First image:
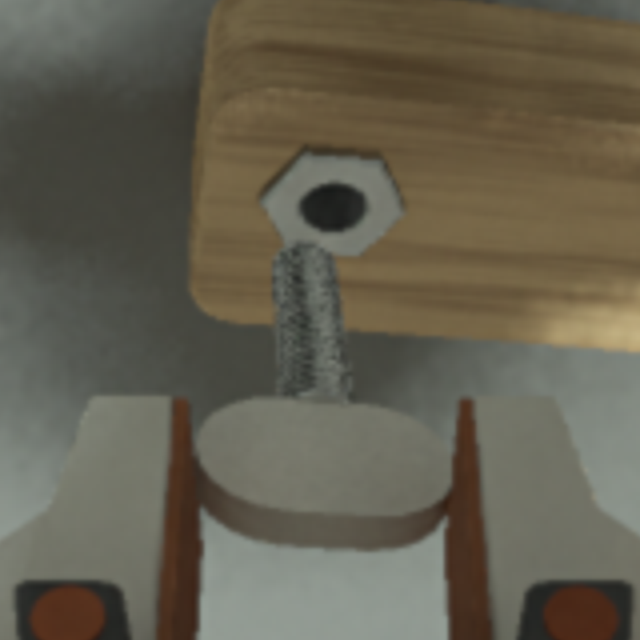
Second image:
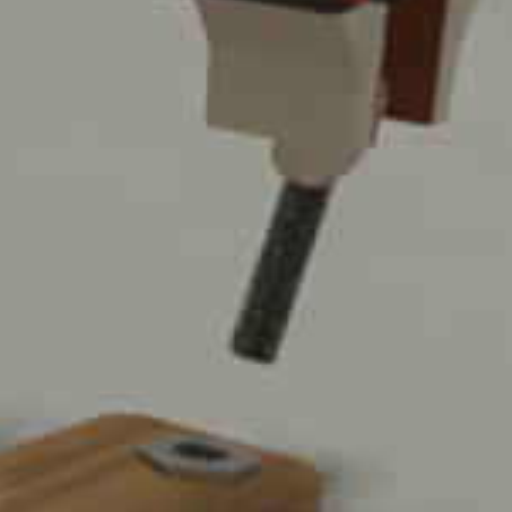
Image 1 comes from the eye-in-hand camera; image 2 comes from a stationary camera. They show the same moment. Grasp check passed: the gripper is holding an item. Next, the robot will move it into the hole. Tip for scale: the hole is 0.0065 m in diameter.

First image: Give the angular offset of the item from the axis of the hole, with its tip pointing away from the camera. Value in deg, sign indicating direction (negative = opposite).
13
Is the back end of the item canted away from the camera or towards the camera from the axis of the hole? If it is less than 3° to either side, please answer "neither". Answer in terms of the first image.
Towards
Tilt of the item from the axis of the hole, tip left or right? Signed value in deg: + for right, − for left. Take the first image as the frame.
-1
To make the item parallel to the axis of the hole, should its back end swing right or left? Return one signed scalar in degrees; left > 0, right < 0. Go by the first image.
1
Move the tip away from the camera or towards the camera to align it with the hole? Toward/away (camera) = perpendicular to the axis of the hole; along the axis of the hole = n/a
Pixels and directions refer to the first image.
Away
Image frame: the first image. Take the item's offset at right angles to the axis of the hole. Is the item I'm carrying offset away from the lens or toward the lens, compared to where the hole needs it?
It's offset toward the lens.
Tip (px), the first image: (303,266)
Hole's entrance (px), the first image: (333,209)
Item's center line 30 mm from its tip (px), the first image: (323,475)
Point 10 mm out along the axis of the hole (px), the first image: (339,281)
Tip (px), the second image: (251,354)
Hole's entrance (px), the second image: (200,451)
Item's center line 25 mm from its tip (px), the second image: (316,161)
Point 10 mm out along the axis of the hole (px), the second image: (208,369)
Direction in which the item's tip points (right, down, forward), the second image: [-0.28, 0.92, 0.27]
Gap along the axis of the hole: 11.9 mm
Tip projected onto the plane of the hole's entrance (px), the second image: (241,451)
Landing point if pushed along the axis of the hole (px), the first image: (298,181)
